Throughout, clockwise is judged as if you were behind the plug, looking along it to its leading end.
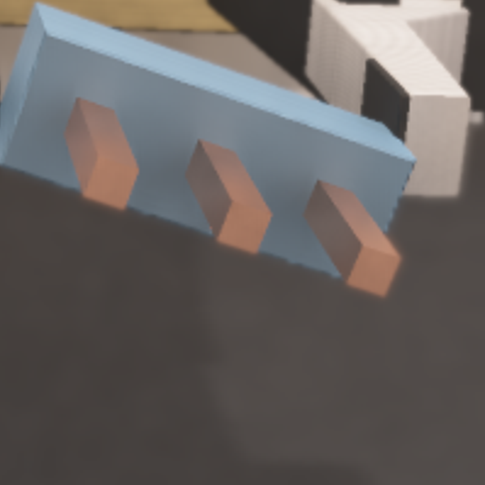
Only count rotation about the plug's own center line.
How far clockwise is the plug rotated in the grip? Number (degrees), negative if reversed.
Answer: -17
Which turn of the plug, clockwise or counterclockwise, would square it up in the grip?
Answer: clockwise
